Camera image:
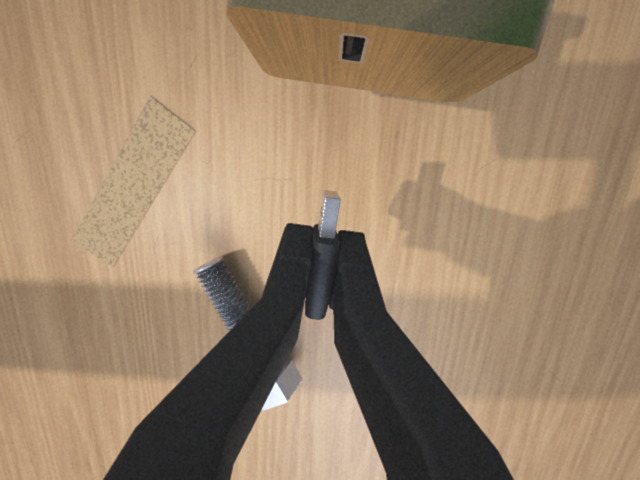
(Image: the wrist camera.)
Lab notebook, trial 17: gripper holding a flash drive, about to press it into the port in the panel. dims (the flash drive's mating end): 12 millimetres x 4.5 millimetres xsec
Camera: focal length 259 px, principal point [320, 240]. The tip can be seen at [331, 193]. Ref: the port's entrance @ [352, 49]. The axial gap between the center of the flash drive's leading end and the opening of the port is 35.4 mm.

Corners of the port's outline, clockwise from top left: [343, 34], [365, 37], [360, 61], [341, 59]
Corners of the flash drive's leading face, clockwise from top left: [323, 189], [337, 191], [341, 198], [325, 196]
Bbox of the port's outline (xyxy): [341, 34, 365, 61]
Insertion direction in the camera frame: [0.14, -0.96, -0.25]
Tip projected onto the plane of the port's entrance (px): [352, 58]

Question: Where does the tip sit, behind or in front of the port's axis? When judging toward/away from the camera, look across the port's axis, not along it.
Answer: Behind

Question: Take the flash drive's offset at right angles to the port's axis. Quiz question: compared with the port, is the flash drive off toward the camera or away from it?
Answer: Away from it

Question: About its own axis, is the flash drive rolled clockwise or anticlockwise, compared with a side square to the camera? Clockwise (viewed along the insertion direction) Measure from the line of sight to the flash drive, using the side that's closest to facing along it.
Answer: Clockwise

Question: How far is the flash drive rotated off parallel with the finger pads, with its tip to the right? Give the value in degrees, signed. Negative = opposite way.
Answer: -1

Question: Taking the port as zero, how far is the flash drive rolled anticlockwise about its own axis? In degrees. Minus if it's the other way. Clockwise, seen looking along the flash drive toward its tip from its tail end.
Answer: -5

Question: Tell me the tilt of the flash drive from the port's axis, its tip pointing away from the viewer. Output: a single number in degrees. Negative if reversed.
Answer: -6

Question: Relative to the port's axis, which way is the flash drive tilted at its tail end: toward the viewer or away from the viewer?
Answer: Away
